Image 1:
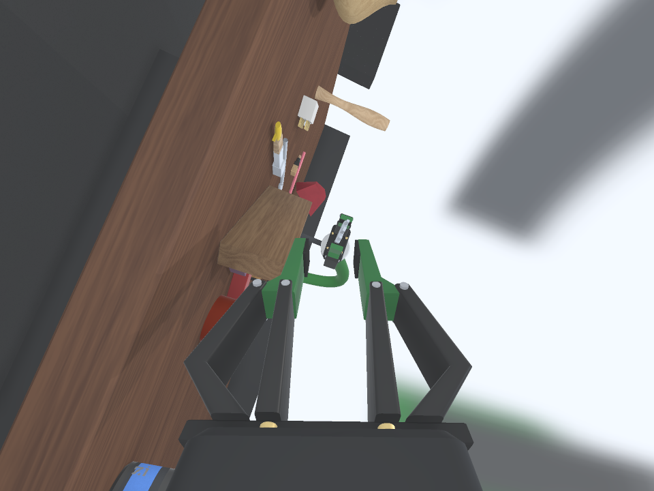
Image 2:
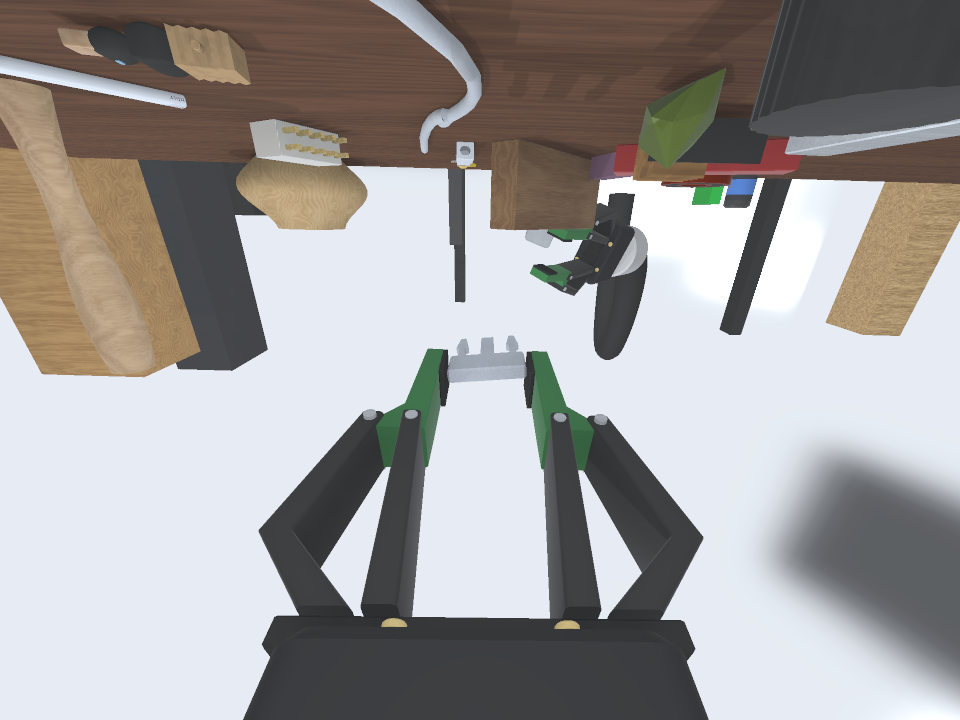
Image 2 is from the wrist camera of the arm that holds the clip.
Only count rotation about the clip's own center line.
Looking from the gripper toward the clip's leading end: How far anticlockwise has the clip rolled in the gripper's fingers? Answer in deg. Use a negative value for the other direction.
6
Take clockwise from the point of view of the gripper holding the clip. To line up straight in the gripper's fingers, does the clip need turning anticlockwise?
no
